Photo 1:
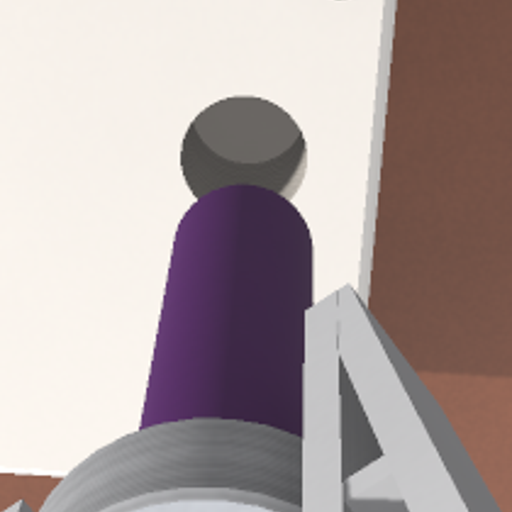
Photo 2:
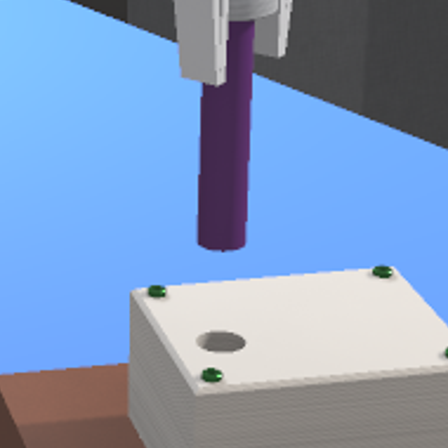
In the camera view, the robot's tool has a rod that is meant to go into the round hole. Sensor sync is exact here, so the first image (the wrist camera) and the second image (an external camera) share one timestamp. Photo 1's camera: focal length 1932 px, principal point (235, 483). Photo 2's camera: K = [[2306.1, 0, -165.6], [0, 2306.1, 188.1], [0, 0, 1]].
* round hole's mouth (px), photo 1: (243, 158)
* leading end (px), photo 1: (243, 252)
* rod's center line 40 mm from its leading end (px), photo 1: (226, 452)
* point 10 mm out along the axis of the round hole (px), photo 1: (241, 189)
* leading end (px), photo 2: (221, 241)
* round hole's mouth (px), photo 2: (220, 341)
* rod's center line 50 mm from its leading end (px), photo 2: (228, 44)
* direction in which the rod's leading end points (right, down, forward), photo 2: [0.03, 0.93, 0.37]
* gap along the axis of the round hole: 26.5 mm
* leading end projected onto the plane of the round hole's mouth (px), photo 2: (217, 341)
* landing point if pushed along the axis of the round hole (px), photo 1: (250, 161)
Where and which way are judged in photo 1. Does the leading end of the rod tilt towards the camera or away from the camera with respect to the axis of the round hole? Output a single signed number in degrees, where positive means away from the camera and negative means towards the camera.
0
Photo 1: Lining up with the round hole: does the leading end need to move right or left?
left
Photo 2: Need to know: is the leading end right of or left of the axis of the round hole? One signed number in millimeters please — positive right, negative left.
-0.7
